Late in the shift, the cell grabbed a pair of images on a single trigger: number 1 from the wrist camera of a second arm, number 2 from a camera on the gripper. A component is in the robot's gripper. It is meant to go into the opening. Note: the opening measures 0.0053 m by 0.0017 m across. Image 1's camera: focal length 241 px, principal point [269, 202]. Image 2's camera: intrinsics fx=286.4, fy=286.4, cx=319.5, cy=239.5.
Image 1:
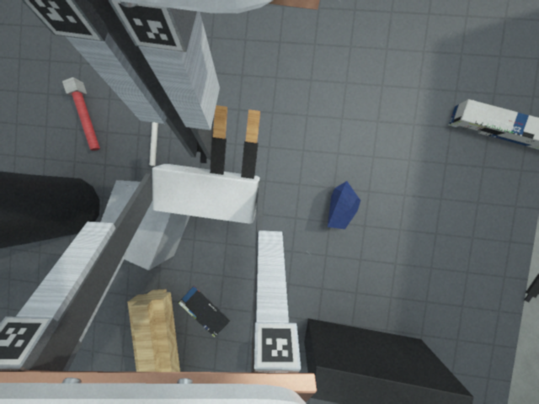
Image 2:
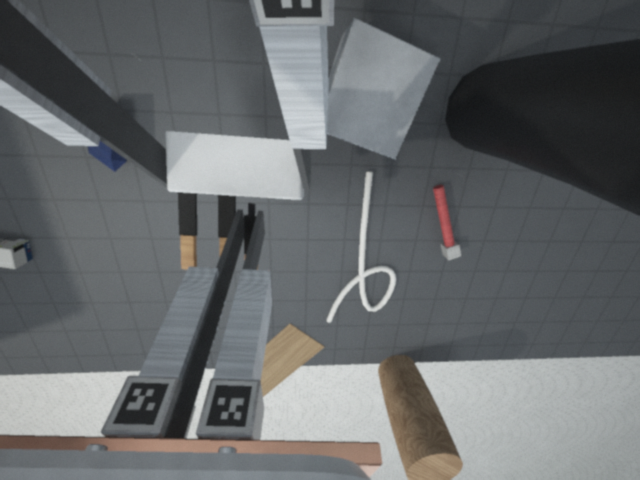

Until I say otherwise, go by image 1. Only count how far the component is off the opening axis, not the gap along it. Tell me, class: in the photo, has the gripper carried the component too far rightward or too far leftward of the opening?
It has carried it too far rightward.
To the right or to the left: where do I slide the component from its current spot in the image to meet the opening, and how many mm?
To the left, 12.0 mm
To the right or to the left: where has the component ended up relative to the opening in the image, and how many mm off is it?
To the right, 12.0 mm
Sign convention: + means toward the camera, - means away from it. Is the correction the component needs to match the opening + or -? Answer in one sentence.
The correction is +.
